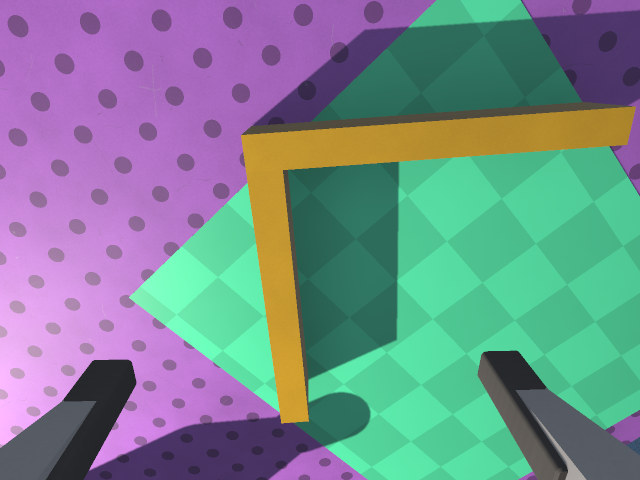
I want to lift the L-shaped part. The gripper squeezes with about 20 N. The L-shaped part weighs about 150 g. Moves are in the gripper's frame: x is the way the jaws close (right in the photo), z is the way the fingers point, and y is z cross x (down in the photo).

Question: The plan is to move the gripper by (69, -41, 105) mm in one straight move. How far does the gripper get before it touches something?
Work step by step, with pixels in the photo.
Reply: Path of the gripper's tip: (309, 367) to (454, 139)
Height above the table: 122 mm to 17 mm
After 112 mm, a finger hits the L-shaped part at (319, 167).
Answer: About 112 mm

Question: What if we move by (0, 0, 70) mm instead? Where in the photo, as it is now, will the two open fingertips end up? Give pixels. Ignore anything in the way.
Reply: (203, 254) and (410, 251)

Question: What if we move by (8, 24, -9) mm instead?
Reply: (168, 470) and (506, 459)
